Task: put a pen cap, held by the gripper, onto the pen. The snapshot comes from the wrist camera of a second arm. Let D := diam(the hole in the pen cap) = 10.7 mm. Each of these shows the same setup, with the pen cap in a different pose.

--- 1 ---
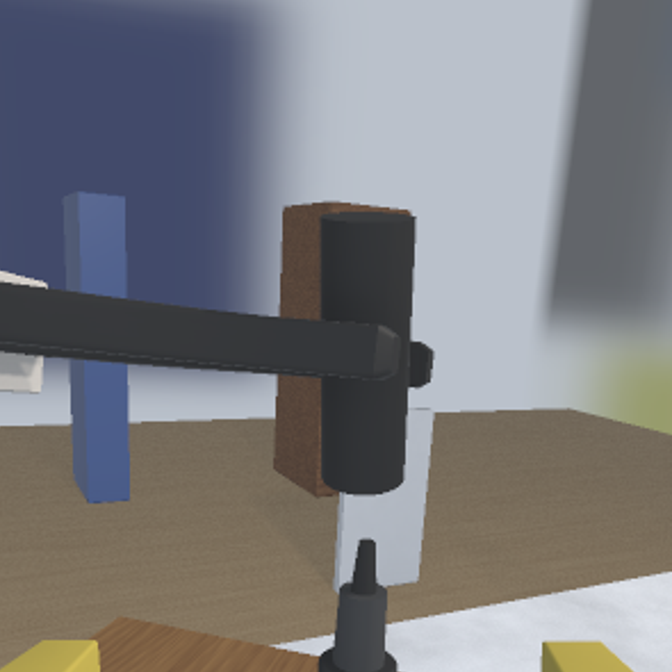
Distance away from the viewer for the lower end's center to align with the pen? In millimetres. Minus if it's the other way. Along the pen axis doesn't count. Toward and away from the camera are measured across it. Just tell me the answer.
-0.7
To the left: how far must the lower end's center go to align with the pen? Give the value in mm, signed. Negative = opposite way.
-1.5
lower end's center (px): (362, 477)
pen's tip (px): (367, 541)
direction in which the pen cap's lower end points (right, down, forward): [-0.01, 0.90, 0.43]

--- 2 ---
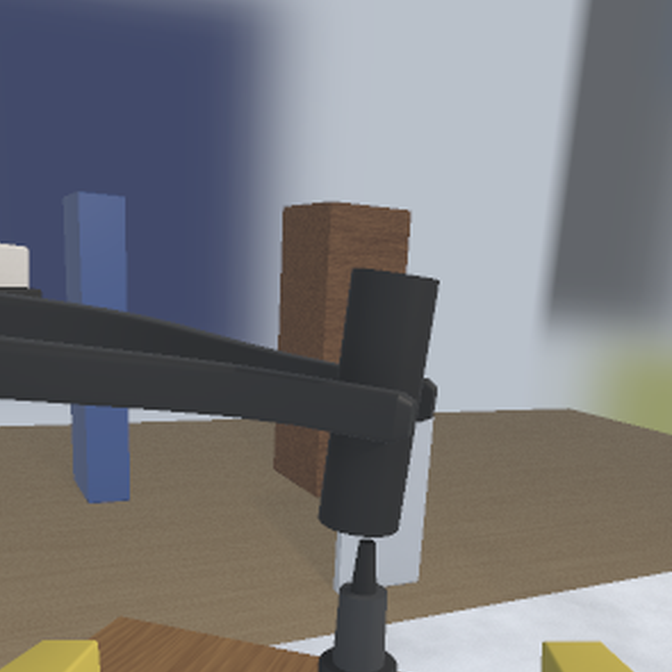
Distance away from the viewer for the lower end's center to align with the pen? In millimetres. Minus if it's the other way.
-0.3
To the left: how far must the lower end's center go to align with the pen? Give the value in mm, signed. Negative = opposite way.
-1.8
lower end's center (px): (358, 524)
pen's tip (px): (367, 541)
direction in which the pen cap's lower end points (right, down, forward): [-0.14, 0.96, 0.25]
